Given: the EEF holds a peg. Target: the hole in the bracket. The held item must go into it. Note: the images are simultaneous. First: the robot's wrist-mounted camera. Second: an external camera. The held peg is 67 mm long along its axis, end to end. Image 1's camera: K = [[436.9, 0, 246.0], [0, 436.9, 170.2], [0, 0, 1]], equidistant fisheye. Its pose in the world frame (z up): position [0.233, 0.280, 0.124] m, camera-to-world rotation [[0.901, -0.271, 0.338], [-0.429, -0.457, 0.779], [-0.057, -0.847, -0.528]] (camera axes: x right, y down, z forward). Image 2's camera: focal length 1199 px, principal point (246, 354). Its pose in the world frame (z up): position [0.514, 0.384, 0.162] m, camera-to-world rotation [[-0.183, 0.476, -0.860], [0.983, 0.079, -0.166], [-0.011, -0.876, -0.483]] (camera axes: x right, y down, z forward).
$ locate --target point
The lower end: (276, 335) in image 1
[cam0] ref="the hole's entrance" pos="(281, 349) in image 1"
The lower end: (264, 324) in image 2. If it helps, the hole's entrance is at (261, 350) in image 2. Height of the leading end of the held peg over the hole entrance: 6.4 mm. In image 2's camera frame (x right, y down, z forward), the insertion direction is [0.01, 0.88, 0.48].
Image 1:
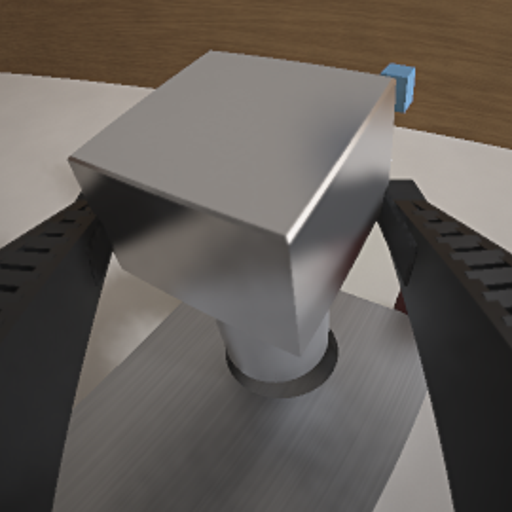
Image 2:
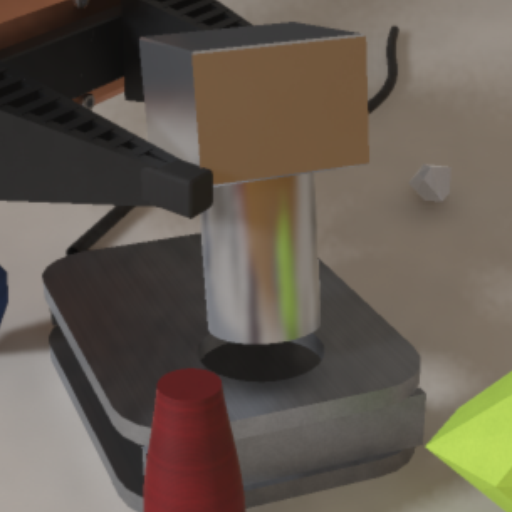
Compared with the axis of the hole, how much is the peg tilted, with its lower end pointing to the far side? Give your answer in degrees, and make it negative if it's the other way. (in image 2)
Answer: -8
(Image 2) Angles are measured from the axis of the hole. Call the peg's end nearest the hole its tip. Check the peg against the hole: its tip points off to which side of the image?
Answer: Right
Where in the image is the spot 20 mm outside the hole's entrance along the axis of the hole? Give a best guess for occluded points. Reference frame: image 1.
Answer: (281, 302)
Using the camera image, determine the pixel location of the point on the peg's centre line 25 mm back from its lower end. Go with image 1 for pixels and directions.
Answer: (266, 280)
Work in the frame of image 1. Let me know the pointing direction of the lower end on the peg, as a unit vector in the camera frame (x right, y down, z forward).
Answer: [0.14, 0.77, 0.62]
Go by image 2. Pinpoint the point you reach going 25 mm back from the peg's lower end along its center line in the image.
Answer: (258, 222)
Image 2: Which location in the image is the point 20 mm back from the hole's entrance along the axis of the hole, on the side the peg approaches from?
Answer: (260, 274)
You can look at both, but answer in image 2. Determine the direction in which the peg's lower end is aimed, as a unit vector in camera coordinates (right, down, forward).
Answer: [0.06, 0.93, 0.35]
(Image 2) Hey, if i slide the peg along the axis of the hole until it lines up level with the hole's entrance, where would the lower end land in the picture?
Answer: (264, 347)
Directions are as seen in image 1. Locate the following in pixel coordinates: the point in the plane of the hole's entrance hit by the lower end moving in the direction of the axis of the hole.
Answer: (276, 349)
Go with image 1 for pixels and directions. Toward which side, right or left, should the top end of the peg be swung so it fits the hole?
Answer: right
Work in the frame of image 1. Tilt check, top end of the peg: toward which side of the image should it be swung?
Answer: Right
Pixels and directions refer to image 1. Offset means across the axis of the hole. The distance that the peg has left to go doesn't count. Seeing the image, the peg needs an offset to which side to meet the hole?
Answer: The right
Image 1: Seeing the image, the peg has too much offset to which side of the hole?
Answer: The left
